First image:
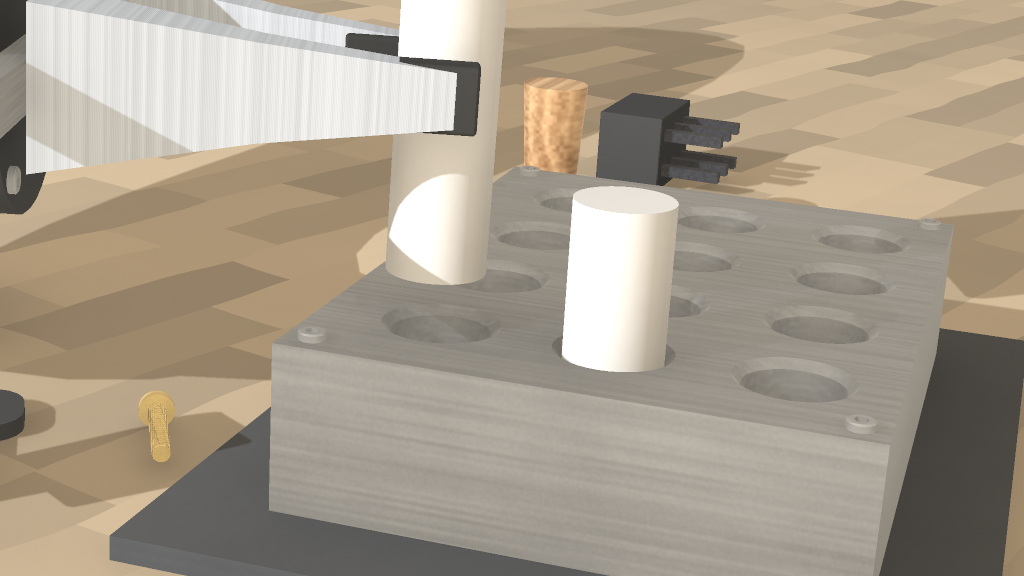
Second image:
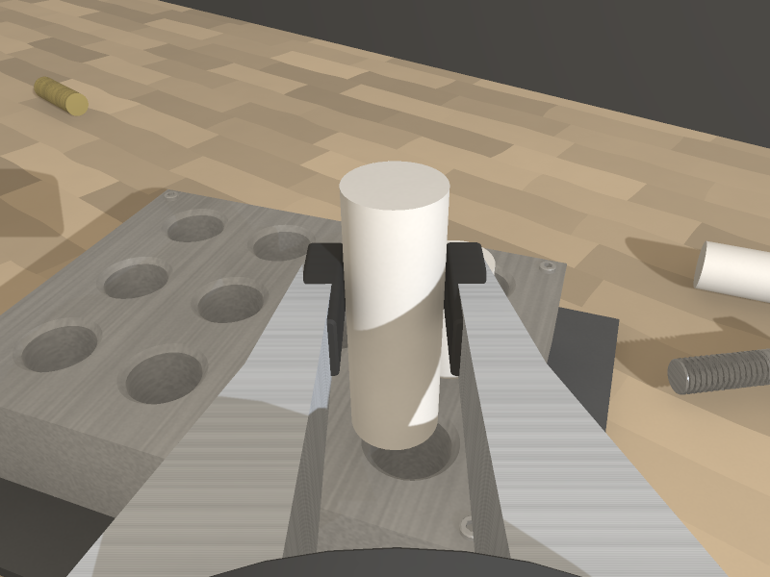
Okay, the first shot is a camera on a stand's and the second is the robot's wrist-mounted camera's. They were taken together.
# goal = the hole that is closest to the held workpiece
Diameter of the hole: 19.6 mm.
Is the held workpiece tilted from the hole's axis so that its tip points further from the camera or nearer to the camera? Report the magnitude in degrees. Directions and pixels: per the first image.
1 degree nearer
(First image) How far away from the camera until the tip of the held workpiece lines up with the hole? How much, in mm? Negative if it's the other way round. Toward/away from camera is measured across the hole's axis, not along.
-3.8
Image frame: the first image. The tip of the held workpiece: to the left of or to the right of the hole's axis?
Left
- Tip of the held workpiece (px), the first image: [435, 269]
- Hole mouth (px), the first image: [441, 323]
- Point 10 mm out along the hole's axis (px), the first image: [444, 273]
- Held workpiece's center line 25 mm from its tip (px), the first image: [444, 142]
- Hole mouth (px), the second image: [410, 440]
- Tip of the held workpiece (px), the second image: [394, 416]
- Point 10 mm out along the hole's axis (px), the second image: [411, 410]
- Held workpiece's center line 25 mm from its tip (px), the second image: [394, 329]
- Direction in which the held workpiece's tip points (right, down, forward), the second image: [0.01, 0.82, 0.57]
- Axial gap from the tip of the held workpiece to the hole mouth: 9.4 mm
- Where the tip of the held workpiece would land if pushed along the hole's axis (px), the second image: [394, 445]
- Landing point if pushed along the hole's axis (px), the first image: [433, 316]
